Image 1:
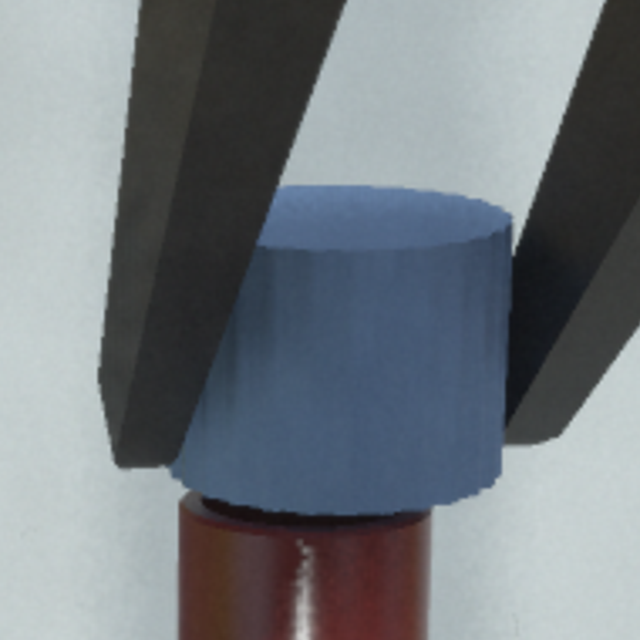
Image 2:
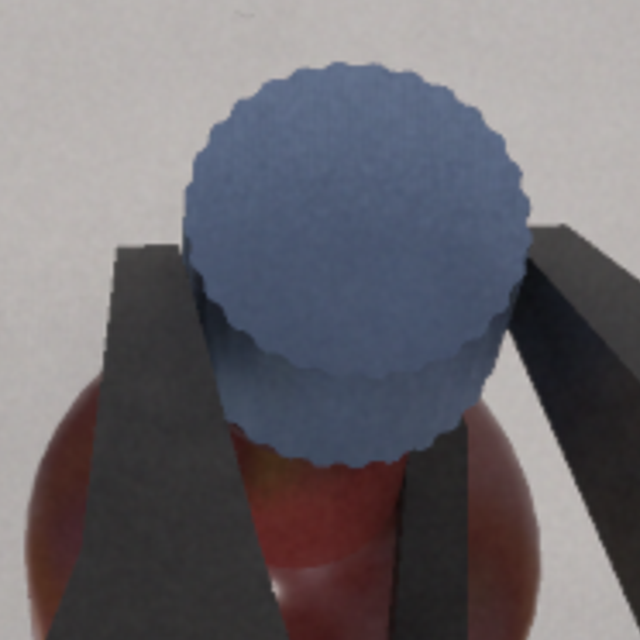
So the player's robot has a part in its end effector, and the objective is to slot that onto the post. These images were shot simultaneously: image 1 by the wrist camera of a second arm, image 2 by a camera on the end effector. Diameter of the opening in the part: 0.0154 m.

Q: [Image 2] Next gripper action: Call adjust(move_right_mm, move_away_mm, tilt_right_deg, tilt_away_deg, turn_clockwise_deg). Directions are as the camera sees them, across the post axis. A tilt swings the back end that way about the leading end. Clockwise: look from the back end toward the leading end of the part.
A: adjust(-1.6, -1.4, 0, 2, 0)
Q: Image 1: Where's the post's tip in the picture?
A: (304, 500)
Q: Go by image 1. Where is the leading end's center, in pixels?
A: (332, 466)
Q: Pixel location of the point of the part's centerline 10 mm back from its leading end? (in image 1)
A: (337, 297)
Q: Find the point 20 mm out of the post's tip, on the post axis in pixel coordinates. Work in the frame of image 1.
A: (311, 153)
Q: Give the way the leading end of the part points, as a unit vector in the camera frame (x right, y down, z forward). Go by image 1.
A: [0.02, 0.95, 0.33]
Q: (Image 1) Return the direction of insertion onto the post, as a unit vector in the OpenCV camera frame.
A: [0.02, 0.96, 0.28]
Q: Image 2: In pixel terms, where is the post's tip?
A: (308, 344)
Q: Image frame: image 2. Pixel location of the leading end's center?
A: (340, 315)
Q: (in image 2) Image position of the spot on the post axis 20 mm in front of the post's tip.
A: (328, 194)
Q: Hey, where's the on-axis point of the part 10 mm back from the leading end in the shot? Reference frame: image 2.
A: (351, 249)
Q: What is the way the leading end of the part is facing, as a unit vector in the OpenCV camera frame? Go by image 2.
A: [0.05, 0.45, 0.89]
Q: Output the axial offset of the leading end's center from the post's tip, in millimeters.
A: 2
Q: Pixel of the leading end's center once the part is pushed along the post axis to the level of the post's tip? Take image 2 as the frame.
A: (338, 326)
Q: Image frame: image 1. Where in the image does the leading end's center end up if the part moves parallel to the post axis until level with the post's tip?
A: (331, 493)
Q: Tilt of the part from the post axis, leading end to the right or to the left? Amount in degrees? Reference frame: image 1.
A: 0 deg
